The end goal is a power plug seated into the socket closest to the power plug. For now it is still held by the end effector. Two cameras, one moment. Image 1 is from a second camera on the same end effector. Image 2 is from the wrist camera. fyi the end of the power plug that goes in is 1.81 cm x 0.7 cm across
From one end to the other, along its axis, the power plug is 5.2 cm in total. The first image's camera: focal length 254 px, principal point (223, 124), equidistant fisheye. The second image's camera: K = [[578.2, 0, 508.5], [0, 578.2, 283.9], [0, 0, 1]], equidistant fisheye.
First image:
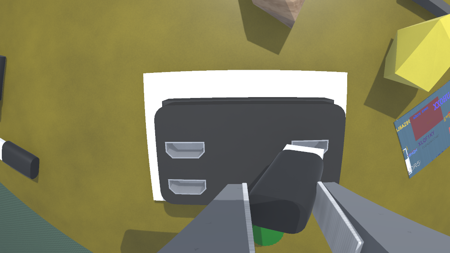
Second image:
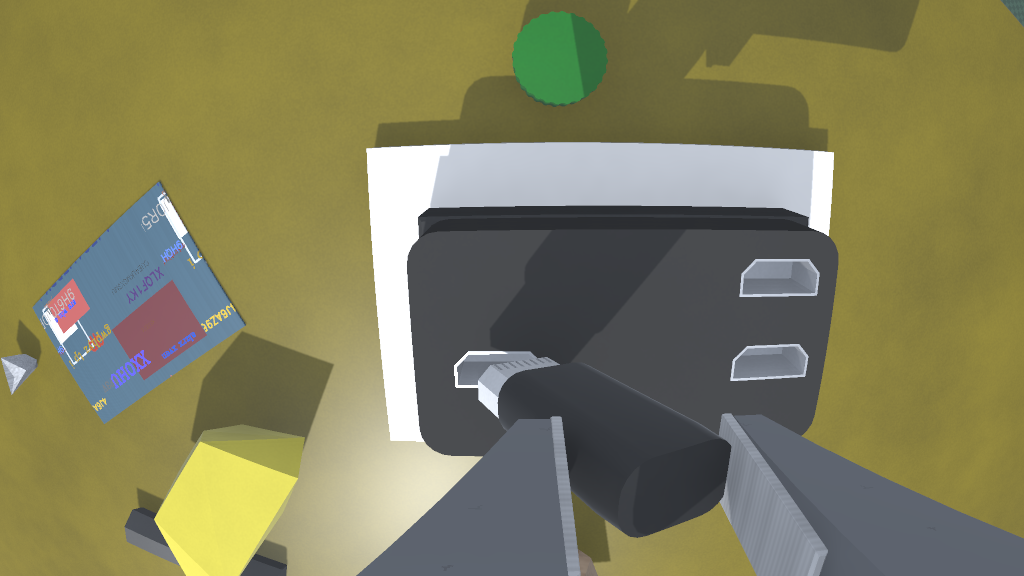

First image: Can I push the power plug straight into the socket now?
Not yet. Swing the power plug's back end 25° right and 5° up in the image, pivoting on its tip. Shift the power plug 0.4 cm right and 0.1 cm up in the image. Then guide it straight in.
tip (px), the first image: (304, 153)
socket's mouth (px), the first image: (310, 148)
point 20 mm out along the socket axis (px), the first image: (323, 161)
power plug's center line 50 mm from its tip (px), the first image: (276, 211)
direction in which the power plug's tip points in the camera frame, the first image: [0.45, -0.25, 0.86]
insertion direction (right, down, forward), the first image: [0.03, -0.19, 0.98]
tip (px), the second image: (518, 376)
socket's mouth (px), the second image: (499, 369)
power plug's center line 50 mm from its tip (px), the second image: (670, 482)
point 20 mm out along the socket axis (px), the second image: (494, 412)
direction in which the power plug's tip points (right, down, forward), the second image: [-0.40, -0.15, 0.90]
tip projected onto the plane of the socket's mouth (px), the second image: (519, 366)
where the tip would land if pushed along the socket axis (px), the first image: (301, 150)
